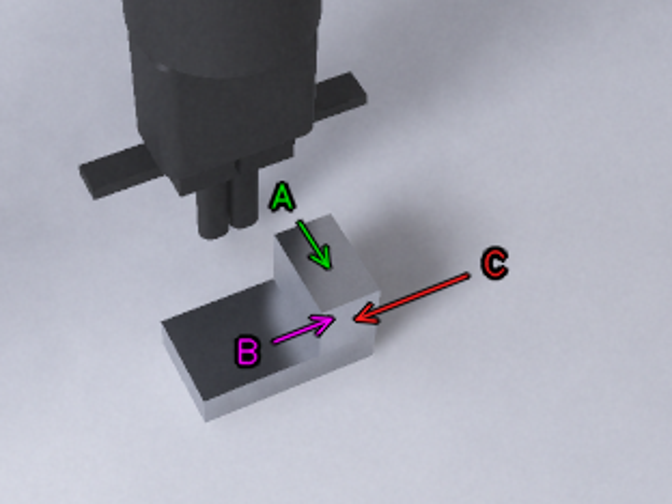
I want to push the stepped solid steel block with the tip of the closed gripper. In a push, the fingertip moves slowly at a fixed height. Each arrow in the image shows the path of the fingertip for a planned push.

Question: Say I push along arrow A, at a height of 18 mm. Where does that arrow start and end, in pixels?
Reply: From [299, 222] to [327, 266]

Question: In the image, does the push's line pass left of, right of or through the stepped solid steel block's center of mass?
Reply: Right of it

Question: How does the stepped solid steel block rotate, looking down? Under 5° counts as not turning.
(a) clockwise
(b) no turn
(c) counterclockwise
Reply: a
